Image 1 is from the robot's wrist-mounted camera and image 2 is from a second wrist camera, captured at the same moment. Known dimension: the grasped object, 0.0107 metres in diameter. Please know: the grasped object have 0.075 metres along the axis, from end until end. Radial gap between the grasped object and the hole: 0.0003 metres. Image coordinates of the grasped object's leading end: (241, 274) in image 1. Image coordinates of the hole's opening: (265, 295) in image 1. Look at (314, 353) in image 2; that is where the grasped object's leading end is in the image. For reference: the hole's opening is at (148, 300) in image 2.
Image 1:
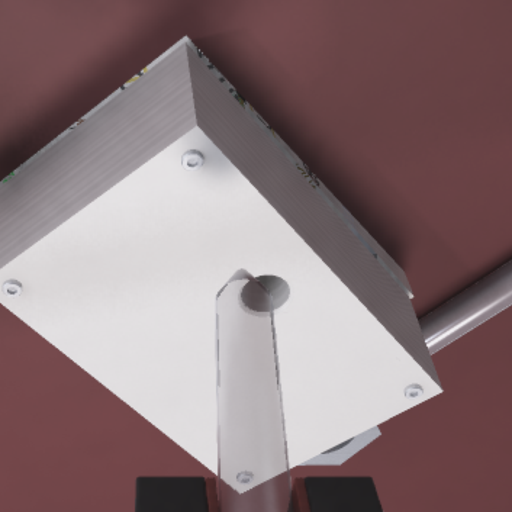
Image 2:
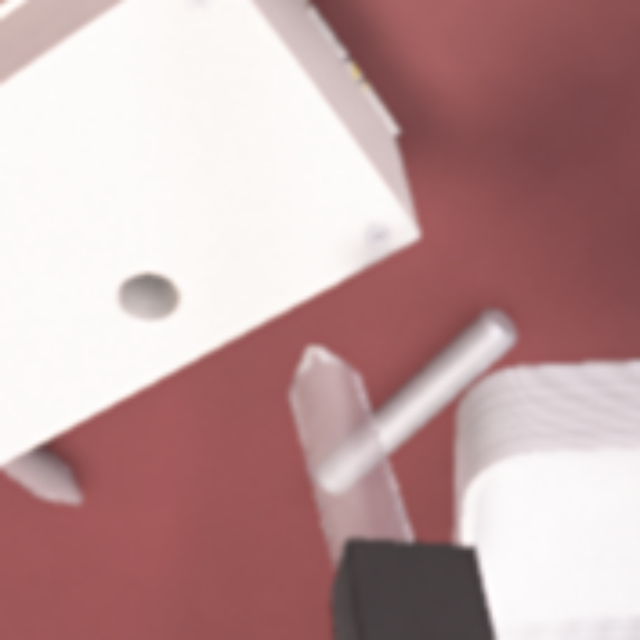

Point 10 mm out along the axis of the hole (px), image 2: (146, 336)
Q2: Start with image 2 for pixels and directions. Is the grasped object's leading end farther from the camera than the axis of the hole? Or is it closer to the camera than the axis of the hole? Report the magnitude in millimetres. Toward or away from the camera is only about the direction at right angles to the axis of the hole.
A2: 7 mm closer
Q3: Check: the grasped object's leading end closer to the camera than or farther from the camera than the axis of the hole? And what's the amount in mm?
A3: 7 mm closer
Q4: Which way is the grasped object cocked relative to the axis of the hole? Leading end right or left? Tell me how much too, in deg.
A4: 5.9° left
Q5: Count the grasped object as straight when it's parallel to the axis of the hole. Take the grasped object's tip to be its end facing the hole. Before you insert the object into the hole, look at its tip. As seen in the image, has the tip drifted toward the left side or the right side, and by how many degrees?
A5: The left side, 5.9 degrees
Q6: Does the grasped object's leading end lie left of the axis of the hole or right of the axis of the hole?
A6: Right
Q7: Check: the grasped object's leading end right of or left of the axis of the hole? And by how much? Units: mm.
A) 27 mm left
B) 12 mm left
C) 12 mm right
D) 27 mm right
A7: D
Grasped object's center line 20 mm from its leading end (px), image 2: (338, 434)
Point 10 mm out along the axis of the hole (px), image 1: (271, 325)
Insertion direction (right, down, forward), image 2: [0.00, -0.67, 0.74]
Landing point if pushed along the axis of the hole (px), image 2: (304, 264)
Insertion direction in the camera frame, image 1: [0.00, -0.67, 0.74]
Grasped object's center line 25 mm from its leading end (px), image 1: (246, 355)
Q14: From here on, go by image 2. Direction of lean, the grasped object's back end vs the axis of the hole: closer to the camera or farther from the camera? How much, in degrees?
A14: 3.9° closer
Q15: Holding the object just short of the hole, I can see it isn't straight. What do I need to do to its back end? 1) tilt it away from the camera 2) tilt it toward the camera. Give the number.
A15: 1
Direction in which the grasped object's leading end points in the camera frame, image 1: [0.08, -0.60, 0.80]
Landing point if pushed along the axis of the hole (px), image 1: (229, 203)
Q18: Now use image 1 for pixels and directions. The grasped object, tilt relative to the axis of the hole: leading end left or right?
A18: Right
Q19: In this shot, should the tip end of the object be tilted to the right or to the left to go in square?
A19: It should be tilted to the left.
